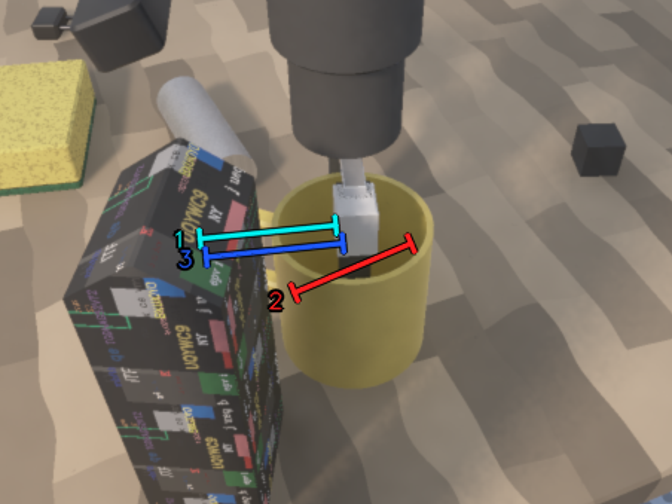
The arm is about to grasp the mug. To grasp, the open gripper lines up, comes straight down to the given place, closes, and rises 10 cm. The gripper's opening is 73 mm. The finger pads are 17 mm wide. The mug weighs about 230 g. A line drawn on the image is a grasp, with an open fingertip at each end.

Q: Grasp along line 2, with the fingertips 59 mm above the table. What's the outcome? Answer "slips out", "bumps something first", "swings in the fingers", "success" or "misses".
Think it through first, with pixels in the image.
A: Open fingertips: [294, 292] and [410, 243]
Way in: a finger hits the mug at [291, 258].
Answer: bumps something first
